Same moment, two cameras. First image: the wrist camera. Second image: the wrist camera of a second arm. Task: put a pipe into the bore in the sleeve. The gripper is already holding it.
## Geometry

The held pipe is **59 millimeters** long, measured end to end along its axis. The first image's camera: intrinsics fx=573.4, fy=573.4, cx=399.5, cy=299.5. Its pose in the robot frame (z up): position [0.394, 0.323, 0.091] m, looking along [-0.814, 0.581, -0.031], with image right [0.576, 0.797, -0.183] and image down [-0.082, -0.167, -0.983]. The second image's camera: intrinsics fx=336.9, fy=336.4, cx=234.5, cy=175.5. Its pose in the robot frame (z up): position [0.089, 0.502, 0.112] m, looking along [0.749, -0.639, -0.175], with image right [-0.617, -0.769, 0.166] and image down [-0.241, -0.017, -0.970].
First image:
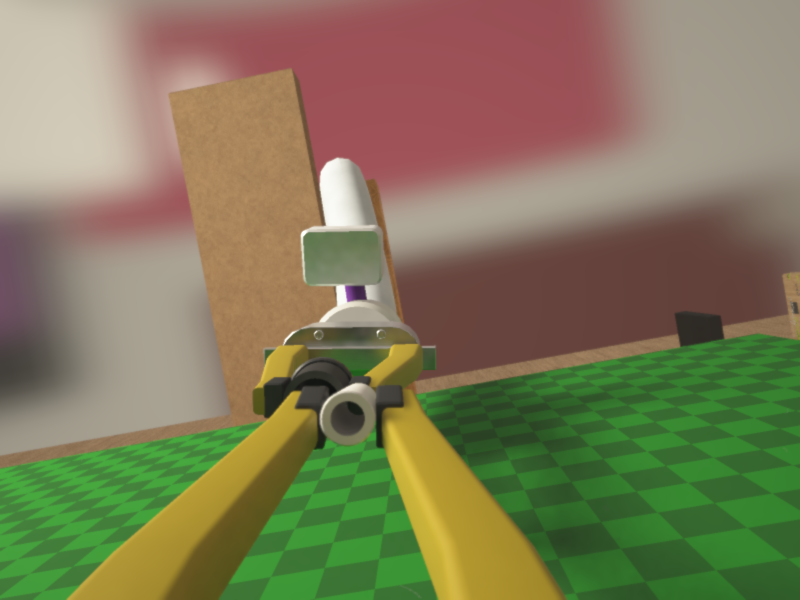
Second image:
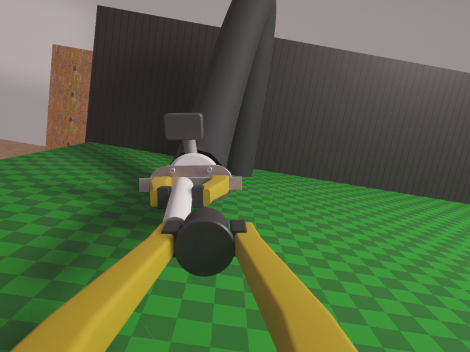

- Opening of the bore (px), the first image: (315, 402)
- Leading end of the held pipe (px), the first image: (358, 402)
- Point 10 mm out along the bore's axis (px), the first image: (311, 409)
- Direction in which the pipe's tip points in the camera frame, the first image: [-0.03, 0.11, 0.99]
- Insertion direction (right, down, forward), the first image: [-0.03, -0.03, 1.00]
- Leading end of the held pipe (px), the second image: (174, 229)
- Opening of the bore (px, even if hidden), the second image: (205, 229)
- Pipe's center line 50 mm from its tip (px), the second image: (182, 191)
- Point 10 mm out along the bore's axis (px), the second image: (205, 222)
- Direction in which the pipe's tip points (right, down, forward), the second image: [0.08, 0.33, -0.94]
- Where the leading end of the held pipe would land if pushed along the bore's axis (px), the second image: (174, 229)
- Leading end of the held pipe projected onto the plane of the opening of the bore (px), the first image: (359, 402)
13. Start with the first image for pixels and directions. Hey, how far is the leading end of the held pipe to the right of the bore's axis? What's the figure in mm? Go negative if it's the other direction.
14.9
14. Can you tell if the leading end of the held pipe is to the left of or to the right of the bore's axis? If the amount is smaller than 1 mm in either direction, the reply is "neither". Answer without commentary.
Right
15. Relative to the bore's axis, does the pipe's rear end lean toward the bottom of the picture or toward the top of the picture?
Up
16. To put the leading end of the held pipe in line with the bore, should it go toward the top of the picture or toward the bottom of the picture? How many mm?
Down, 0.2 mm
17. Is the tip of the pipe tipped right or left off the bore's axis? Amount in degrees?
0°
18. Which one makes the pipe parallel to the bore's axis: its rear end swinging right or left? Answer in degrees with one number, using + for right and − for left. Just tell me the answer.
0
